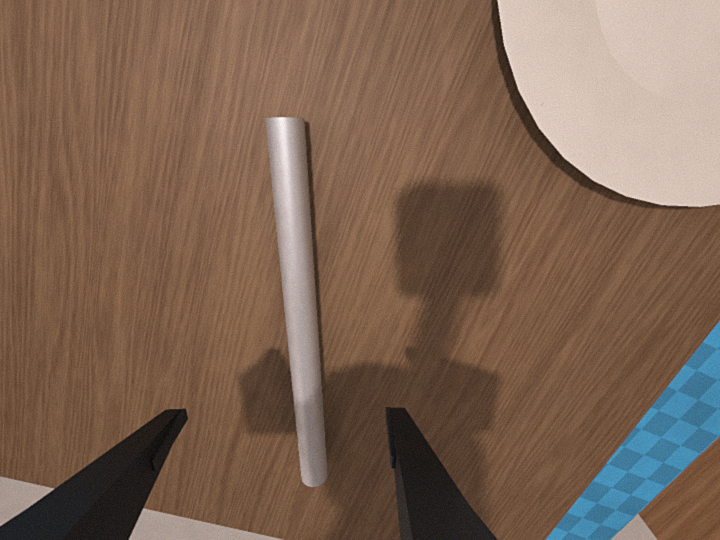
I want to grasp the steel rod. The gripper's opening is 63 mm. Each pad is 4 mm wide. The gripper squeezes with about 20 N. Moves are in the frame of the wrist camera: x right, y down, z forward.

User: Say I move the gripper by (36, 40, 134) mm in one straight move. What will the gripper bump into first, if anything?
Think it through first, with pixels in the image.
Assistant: Path of the gripper's tip: (286, 412) to (377, 392)
Height above the table: 86 mm to -25 mm
After 91 mm, a finger hits the steel rod at (301, 394).
Answer: The steel rod

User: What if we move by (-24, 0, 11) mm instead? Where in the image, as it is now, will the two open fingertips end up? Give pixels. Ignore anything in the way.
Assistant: (134, 400) and (315, 399)

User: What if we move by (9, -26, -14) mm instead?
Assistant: (194, 341) and (420, 340)
